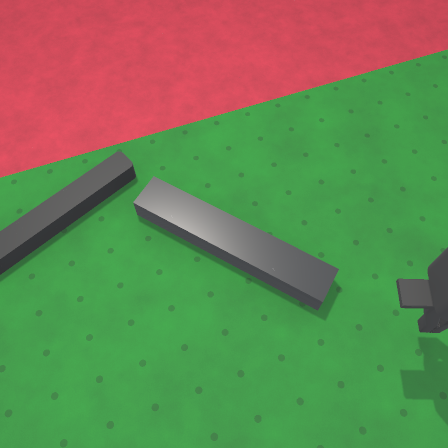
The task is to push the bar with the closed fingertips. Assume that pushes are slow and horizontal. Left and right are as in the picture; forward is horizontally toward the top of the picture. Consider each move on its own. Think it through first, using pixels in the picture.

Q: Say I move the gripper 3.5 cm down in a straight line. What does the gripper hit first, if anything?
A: Path of the gripper's tip: [428, 326] to [414, 336]
Height above the table: 2.4 cm to -1.2 cm
After 2.5 cm, a finger hits the table at [418, 339].
Answer: The table

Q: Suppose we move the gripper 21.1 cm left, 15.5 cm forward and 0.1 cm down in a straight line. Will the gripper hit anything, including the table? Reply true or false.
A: Path of the gripper's tip: [428, 326] to [201, 184]
Height above the table: 2.4 cm to 2.2 cm
After 8.4 cm, a finger hits the bar at [338, 269].
Answer: true
